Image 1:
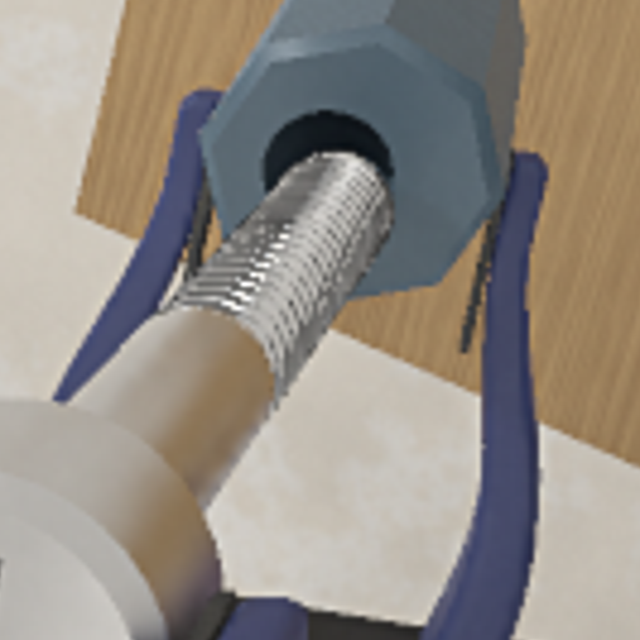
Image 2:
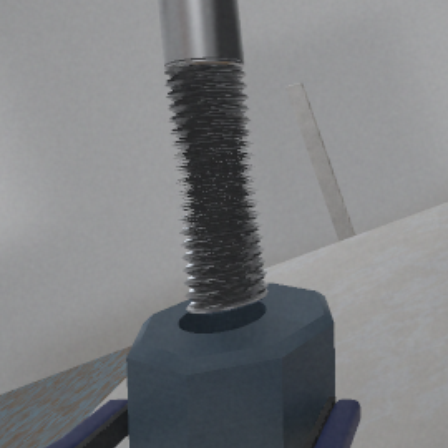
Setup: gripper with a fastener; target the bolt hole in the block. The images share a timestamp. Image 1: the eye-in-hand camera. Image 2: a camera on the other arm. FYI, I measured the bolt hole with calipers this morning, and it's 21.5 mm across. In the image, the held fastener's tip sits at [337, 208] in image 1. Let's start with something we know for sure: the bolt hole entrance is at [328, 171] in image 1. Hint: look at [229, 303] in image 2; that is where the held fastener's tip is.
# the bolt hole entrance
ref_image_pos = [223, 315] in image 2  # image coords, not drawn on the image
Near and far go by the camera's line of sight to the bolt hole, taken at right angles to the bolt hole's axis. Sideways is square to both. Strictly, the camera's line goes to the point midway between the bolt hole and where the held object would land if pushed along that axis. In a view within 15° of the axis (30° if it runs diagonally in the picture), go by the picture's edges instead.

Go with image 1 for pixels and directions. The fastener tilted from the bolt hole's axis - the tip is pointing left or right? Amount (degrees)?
Right, 8 degrees
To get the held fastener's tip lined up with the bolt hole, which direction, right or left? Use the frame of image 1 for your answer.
Left
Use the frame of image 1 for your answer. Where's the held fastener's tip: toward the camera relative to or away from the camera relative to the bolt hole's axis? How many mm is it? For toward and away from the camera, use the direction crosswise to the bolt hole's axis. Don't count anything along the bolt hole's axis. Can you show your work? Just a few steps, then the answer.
Image 1: tip at [337, 208], bolt hole at [328, 171]
Image 2: tip at [229, 303], bolt hole at [223, 315]
Let g be the gap along the axis, d the offset away from image 1's camera, and s the offset to the right in image 1
s ≈ 3.7 mm
In image 1 it looks 4.9 mm out along the axis: 0.45 g + 0.89 d - 0.01 s = 4.9
In image 2 it looks 2.8 mm out along the axis: 0.93 g - 0.3 d - 0.21 s = 2.8
Solving: g = 4.8 mm, d = 3.1 mm
=> Away, 3.1 mm
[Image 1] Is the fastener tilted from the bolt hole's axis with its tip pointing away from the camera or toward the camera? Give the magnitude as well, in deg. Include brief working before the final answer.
If it were straight, the fastener would be seen about 28° from end-on
It's seen about 24° from end-on
Its tail end leans 28 - 24 = 4° toward the camera, so its tip points away from the camera
=> Away, 4 degrees
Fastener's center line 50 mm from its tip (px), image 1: [231, 339]
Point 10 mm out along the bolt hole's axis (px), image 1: [316, 199]
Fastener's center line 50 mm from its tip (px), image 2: [210, 114]
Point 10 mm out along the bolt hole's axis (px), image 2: [223, 278]
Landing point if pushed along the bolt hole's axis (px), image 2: [229, 320]
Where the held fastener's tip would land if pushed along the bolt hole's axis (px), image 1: [342, 194]
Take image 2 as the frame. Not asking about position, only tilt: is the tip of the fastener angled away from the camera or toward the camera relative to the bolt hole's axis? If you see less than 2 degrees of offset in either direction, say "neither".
Toward
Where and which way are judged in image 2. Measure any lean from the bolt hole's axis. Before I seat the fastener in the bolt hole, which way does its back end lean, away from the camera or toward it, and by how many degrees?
Away from the camera, by 9 degrees.
